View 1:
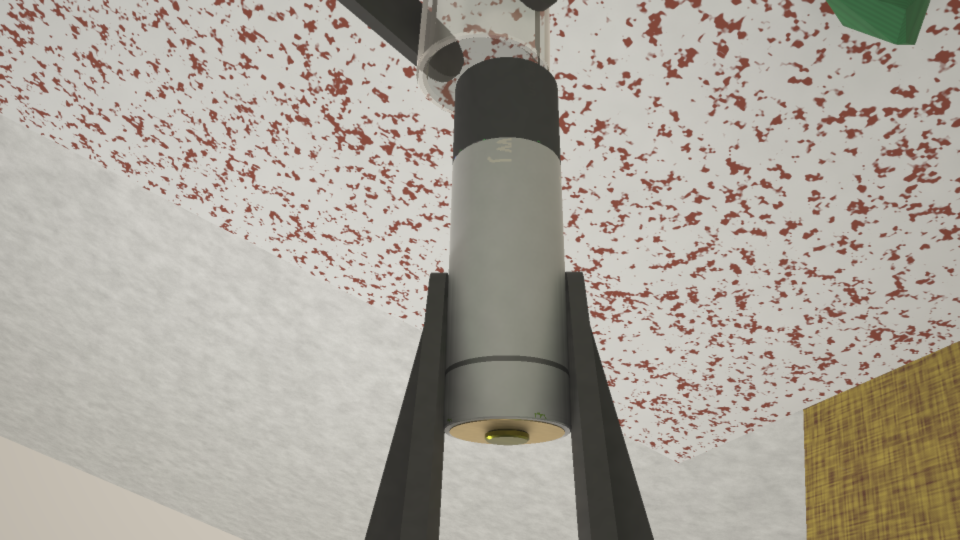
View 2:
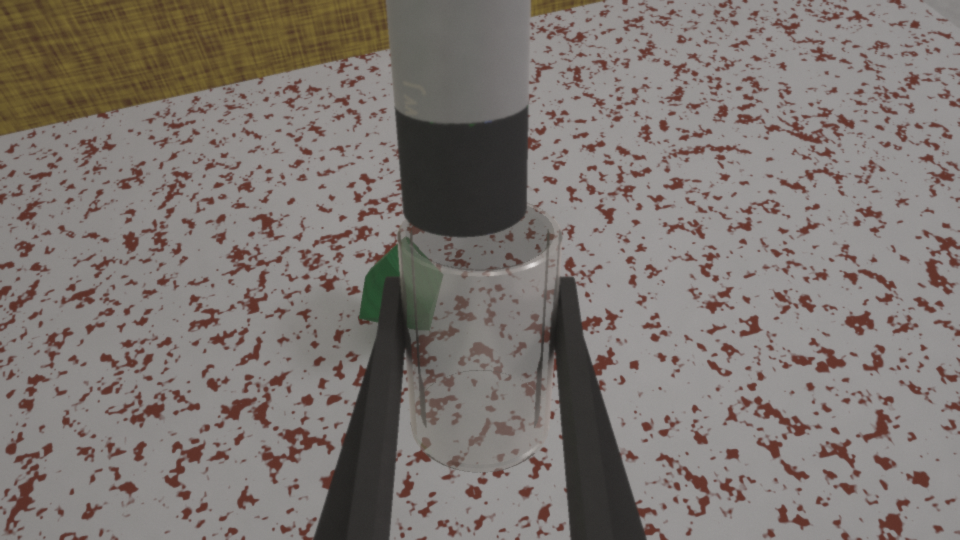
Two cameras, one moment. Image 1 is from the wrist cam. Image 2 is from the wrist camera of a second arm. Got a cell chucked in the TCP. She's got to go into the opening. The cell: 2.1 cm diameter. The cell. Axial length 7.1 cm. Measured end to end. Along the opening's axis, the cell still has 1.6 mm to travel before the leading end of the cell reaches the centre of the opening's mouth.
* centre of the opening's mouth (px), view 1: [482, 80]
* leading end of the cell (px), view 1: [506, 90]
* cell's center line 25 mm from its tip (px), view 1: [506, 196]
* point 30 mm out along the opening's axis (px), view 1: [477, 208]
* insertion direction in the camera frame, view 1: [0.04, -0.91, 0.42]
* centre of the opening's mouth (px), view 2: [479, 230]
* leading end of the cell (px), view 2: [465, 209]
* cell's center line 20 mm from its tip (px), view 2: [461, 94]
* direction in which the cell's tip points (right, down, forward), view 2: [0.02, 0.86, 0.51]
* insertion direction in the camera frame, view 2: [0.00, 0.85, 0.53]
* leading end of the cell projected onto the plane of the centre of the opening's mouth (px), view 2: [465, 218]
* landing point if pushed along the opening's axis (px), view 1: [506, 84]
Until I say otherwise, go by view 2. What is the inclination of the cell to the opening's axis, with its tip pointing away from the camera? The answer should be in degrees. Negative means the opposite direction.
-1
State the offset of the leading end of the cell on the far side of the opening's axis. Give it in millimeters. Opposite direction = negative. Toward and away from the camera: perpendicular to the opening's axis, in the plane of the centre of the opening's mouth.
4.3
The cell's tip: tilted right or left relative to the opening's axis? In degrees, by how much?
1 deg right
